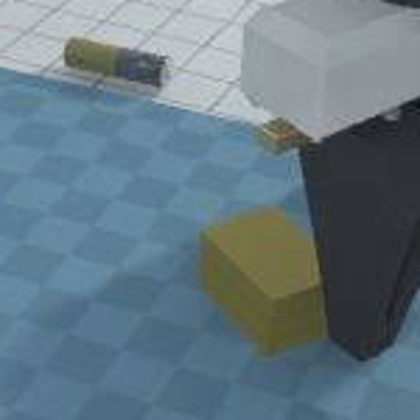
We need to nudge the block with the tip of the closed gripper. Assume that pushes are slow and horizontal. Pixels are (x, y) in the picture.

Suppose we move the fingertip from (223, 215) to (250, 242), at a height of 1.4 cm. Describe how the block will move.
It slides along with almost no turn.
